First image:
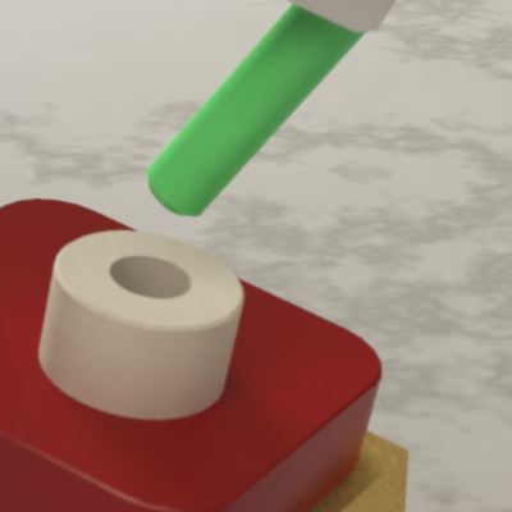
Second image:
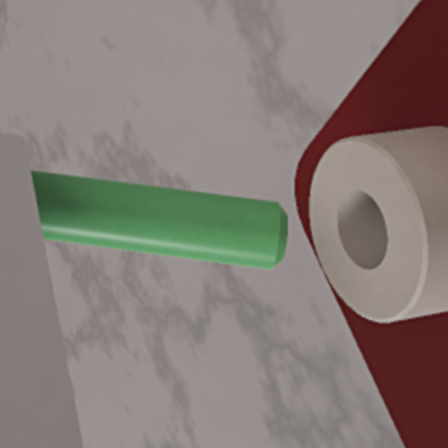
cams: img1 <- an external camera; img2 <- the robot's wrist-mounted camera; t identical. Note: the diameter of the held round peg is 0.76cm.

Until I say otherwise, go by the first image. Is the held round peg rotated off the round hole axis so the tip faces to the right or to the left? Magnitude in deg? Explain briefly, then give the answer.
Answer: Tip at (168, 197)
20 mm back along its center line: (286, 65)
If it were straight, that would be at (203, 27)
The difference has a component of 89.5 px to the right
At about 9.71 px/mm, that's 89.5 / 9.71 = 9.2 mm
Its rear end leans asin(9.2 / 20) = 27° that way, so its tip points to the left
So: Left, 27 degrees
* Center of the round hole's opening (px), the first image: (150, 276)
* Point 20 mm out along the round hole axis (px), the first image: (184, 114)
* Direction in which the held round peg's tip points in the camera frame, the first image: [-0.64, 0.65, 0.41]
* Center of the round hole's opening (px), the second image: (361, 229)
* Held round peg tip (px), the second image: (283, 236)
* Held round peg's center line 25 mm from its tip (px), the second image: (60, 207)
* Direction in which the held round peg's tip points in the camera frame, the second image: [0.99, 0.12, -0.12]
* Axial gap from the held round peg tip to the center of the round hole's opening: 10.3 mm
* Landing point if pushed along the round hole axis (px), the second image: (361, 224)
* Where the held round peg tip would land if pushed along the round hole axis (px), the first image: (151, 279)
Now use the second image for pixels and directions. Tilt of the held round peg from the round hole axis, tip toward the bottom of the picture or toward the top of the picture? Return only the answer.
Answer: Down
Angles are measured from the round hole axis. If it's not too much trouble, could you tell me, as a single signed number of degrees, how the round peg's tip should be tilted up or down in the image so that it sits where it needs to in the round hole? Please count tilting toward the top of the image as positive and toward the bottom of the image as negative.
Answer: +17°
